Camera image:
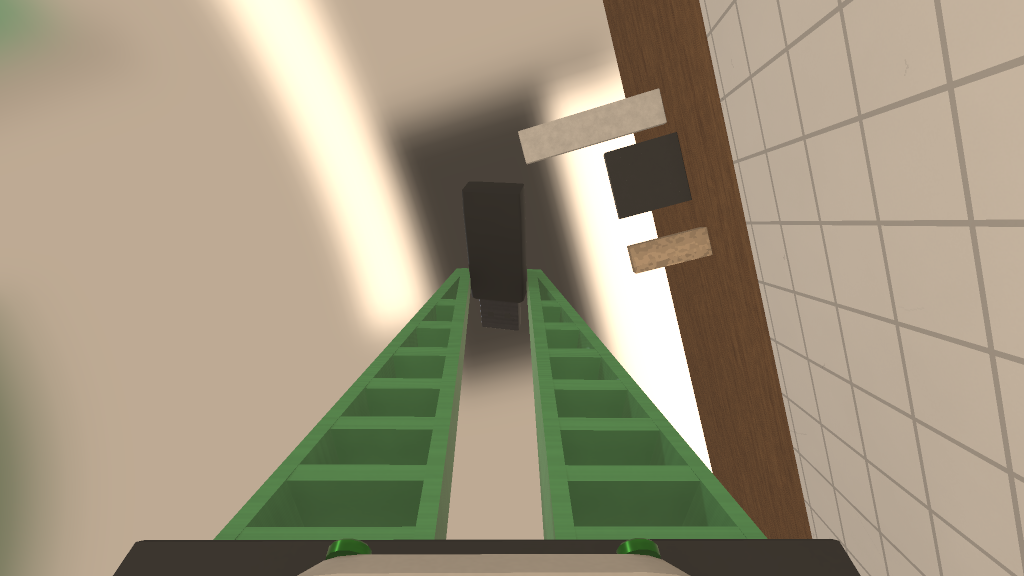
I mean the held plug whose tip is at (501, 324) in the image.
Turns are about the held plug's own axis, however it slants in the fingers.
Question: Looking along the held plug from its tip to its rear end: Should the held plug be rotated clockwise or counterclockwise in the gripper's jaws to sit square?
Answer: clockwise
